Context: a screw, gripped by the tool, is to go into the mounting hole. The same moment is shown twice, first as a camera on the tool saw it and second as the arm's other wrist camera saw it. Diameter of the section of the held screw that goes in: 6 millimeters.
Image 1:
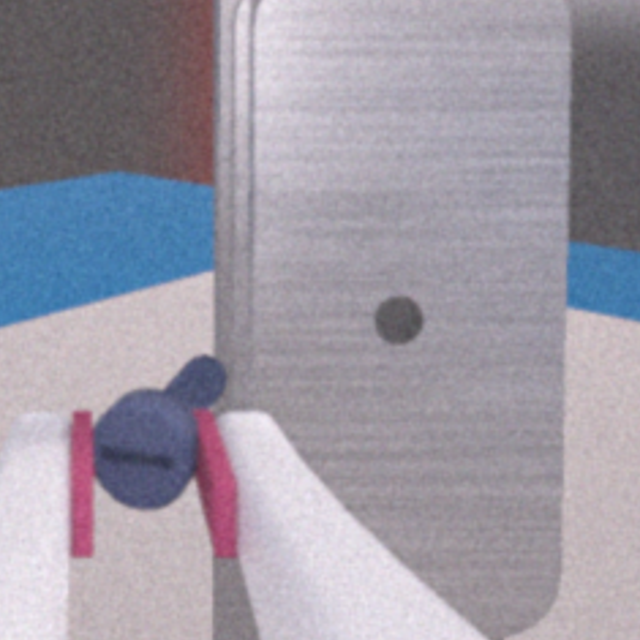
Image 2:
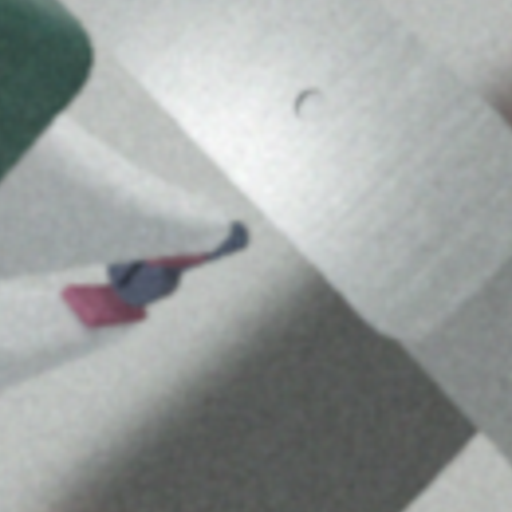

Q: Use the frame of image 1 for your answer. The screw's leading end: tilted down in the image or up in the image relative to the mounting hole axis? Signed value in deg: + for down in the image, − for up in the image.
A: 3.2

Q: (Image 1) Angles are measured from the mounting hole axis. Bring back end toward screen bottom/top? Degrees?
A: Toward screen bottom, 3.2°

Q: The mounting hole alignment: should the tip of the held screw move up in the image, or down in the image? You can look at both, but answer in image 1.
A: Up

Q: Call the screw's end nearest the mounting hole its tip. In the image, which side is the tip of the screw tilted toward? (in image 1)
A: Right

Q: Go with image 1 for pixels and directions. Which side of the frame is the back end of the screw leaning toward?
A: Left

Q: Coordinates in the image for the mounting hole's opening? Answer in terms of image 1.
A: x=398, y=320

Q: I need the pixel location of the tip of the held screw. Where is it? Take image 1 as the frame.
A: x=206, y=376

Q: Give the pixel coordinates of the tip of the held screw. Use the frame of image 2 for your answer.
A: x=237, y=235

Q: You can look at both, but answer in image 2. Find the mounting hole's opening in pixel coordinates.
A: x=311, y=106

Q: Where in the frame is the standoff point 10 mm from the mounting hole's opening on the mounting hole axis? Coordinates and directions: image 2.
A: x=300, y=98

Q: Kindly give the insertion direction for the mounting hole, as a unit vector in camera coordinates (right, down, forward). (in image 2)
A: [0.34, -0.03, 0.94]

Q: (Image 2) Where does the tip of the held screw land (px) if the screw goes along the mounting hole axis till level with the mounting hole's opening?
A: x=238, y=235

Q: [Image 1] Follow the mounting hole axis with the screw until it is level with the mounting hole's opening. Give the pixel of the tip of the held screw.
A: x=205, y=373

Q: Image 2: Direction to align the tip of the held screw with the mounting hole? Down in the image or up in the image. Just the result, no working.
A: Up

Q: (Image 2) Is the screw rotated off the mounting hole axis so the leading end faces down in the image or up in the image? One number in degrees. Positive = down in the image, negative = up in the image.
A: -10.9

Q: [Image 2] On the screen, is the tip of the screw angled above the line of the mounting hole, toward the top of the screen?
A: Yes

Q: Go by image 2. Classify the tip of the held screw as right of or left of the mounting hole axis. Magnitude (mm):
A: Left, 14 mm
